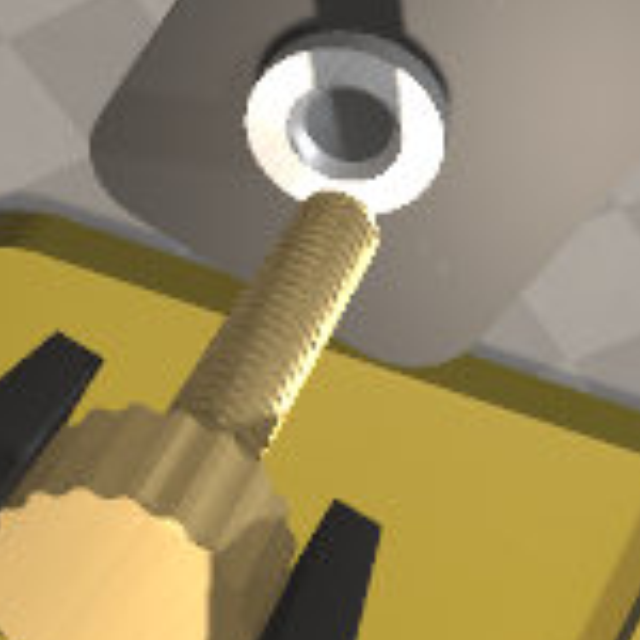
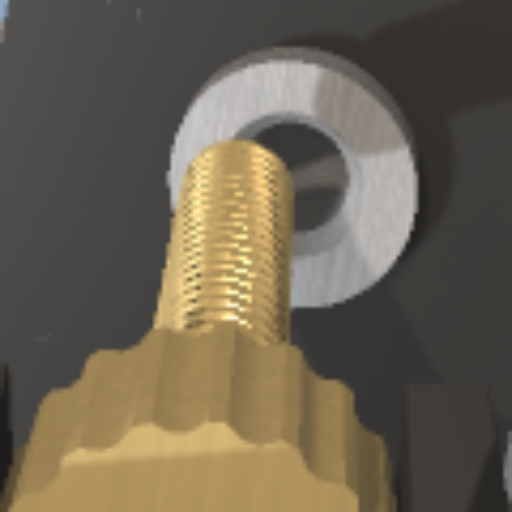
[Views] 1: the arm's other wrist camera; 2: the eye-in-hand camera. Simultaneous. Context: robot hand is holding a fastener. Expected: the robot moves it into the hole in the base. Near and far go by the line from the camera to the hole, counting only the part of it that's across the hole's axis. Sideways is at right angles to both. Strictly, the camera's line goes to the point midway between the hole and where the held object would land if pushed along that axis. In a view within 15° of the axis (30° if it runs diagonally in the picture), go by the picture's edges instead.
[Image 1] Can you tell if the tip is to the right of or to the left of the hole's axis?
Right

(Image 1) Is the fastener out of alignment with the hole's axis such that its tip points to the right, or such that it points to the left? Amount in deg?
7° right

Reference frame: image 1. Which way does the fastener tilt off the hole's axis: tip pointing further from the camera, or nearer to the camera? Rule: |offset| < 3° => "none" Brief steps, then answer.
If it were straight, the fastener would be seen about 43° from end-on
It's seen about 42° from end-on
Its rear end leans 43 - 42 = 1° nearer to the camera, so its tip points further from the camera
So: none

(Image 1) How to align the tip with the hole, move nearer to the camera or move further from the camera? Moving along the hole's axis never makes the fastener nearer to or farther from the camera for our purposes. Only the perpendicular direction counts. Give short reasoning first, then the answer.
Image 1: tip at (338, 225), hole at (344, 133)
Image 2: tip at (236, 192), hole at (291, 185)
Let g be the gap along the axis, d the offset away from image 1's camera, and s the offset to the right in image 1
s ≈ 3.2 mm
In image 1 it looks 9.3 mm out along the axis: 0.64 g + 0.77 d - 0.01 s = 9.3
In image 2 it looks 1.9 mm out along the axis: 0.44 g - 0.85 d + 0.3 s = 1.9
Solving: g = 9.8 mm, d = 4.0 mm
So: Nearer
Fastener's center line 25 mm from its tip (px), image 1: (242, 386)
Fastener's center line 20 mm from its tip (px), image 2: (223, 322)
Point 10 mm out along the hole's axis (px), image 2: (276, 238)
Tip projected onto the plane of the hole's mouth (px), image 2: (254, 142)
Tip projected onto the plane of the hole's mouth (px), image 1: (360, 169)
